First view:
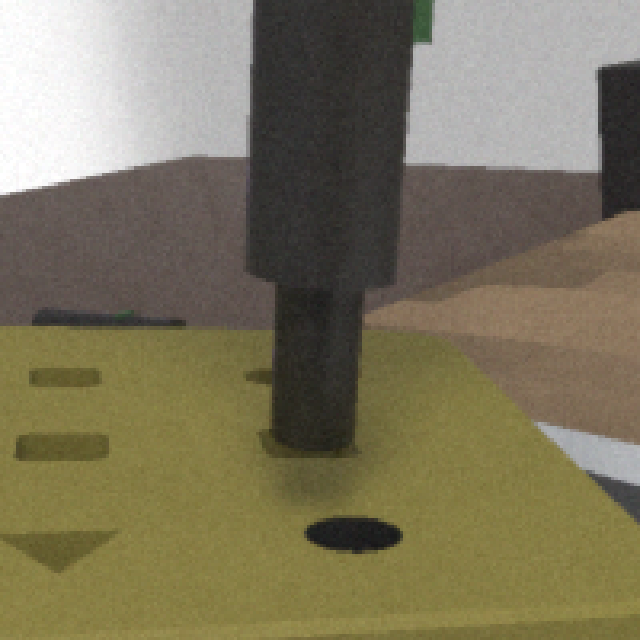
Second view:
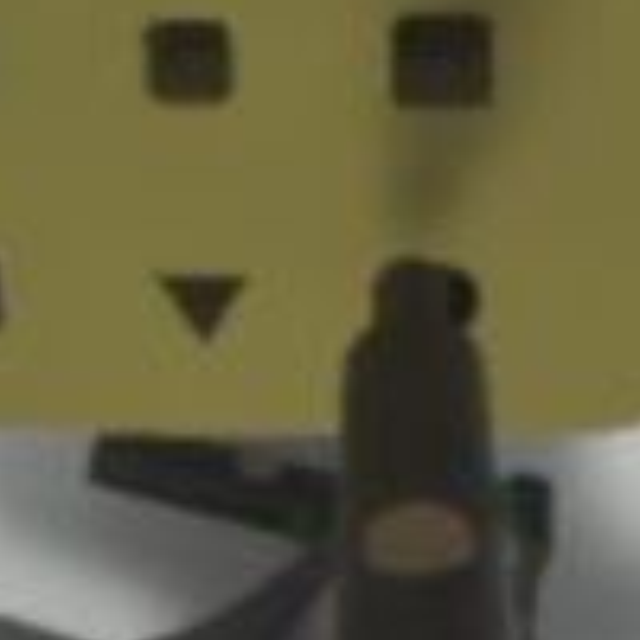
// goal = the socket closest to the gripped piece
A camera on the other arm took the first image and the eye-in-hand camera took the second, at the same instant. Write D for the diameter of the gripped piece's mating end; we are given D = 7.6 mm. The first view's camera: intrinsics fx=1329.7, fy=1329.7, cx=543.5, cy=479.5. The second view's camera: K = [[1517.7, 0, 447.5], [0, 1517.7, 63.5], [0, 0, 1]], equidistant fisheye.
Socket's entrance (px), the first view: (354, 534)
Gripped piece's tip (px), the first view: (312, 437)
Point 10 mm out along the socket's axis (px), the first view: (358, 426)
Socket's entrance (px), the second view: (439, 300)
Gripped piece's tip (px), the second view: (410, 288)
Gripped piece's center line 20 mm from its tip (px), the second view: (415, 406)
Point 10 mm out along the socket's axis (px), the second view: (441, 350)
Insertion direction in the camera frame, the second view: [-0.03, -0.35, 0.94]
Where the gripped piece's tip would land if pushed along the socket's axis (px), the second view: (410, 253)
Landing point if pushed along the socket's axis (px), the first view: (310, 513)

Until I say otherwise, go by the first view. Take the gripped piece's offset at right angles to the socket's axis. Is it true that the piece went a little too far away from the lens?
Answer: Yes

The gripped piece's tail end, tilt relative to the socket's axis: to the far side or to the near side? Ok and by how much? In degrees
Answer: 1.7 degrees to the near side

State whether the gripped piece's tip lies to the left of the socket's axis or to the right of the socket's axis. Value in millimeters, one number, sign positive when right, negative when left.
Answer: -3.9

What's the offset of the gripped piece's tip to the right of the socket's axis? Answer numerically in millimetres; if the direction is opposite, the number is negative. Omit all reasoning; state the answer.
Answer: -3.9

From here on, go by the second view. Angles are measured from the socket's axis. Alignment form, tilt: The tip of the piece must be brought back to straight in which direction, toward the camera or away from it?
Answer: The tip must be brought back 1.9° away from the camera.

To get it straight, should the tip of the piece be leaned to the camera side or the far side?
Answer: Lean it 1.9° to the far side.

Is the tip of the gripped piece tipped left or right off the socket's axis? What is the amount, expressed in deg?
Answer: 0.9 degrees left

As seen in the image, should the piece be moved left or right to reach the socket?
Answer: Right

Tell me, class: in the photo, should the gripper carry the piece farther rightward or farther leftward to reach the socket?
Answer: It should carry it farther rightward.
